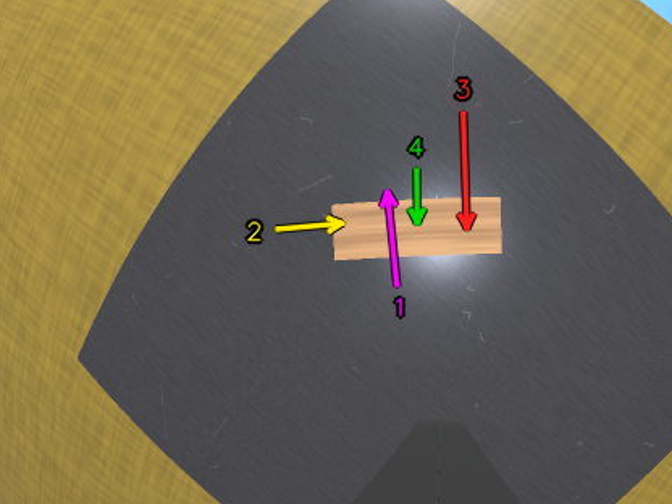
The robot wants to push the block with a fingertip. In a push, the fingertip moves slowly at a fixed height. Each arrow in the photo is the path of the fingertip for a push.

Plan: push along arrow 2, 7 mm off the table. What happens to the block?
It slides along with almost no turn.
